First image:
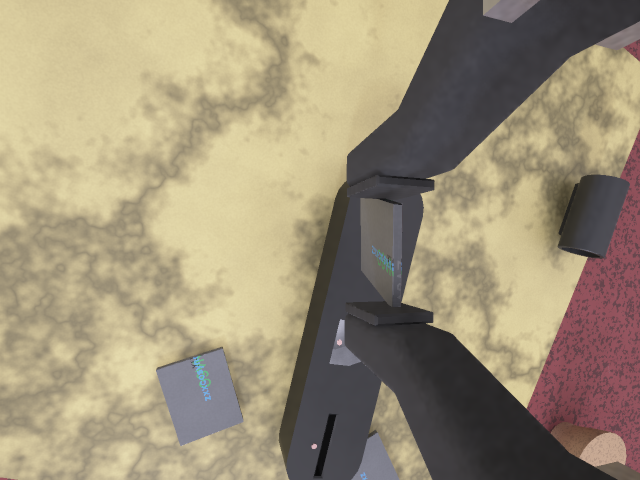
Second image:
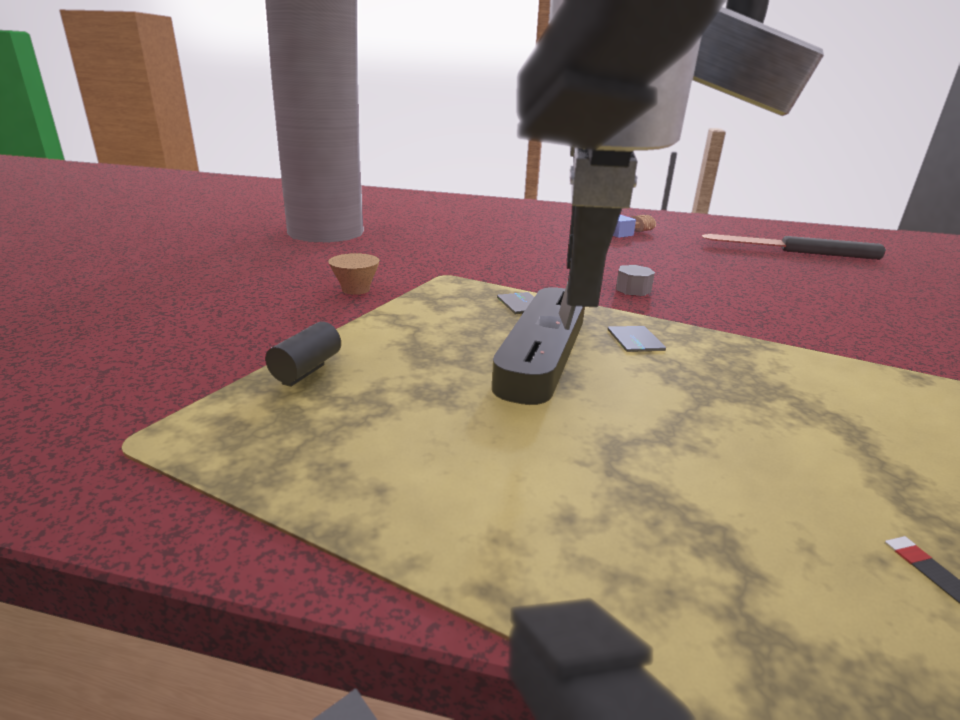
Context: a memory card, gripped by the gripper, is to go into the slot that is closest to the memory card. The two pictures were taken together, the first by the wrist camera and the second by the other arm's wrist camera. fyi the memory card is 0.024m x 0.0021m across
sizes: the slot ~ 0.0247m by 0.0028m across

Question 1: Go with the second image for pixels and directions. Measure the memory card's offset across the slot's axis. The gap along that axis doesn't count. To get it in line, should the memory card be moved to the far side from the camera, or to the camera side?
To the far side from the camera, 3.1 mm.
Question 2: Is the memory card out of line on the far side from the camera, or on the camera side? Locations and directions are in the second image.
On the camera side, 3.1 mm.
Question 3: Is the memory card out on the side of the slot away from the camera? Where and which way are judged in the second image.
No
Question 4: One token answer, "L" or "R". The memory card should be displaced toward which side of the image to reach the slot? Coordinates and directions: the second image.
L
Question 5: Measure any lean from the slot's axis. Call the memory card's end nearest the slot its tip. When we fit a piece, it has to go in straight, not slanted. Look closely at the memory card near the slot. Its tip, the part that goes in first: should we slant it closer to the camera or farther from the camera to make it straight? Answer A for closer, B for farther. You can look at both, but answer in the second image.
B
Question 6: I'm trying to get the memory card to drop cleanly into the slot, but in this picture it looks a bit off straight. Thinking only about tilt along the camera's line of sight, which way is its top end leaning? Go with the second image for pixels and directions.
Away from the camera
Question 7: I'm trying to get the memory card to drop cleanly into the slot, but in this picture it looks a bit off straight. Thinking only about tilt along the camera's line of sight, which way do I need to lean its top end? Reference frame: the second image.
Toward the camera
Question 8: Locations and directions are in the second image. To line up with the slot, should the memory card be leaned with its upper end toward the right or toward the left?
Its upper end should be leaned toward the left.
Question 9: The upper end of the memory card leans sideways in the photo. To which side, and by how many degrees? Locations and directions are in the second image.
Right, 9.1°
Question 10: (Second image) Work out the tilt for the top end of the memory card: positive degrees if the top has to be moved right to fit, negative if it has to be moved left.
-9.1°
